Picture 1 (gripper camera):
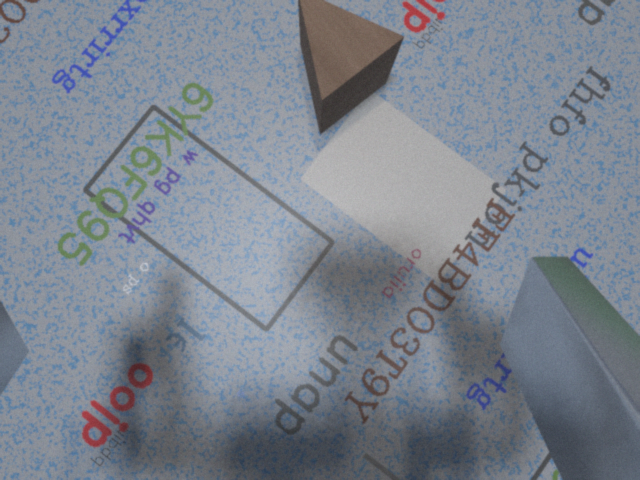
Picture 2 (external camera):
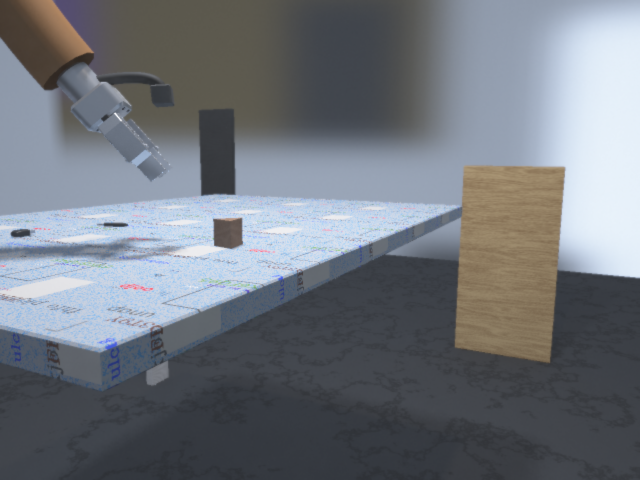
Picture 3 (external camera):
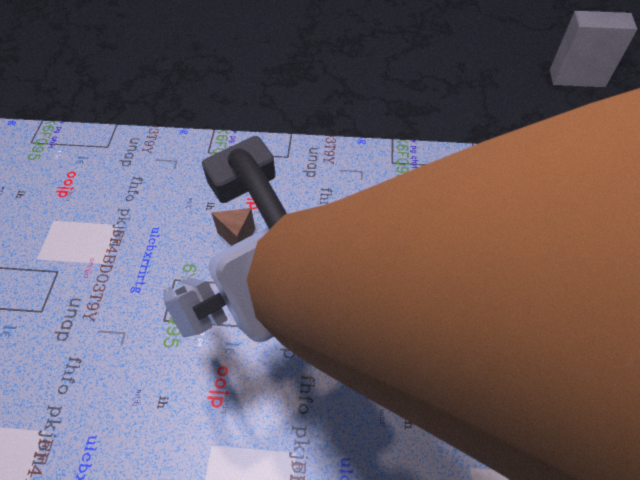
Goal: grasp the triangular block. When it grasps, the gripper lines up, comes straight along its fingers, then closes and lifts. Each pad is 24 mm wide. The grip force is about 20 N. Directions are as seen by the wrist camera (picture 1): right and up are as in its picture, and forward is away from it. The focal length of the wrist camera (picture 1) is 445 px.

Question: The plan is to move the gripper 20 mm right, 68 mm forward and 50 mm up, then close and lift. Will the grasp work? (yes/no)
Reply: no

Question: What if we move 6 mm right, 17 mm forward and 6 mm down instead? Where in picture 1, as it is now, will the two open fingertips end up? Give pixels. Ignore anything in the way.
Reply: (85, 325) and (508, 319)

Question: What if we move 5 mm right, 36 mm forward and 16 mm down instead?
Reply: (119, 349) and (476, 344)

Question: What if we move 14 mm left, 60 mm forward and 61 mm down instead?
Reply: (92, 470) and (390, 464)

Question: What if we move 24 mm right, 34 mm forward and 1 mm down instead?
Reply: (185, 294) and (546, 289)
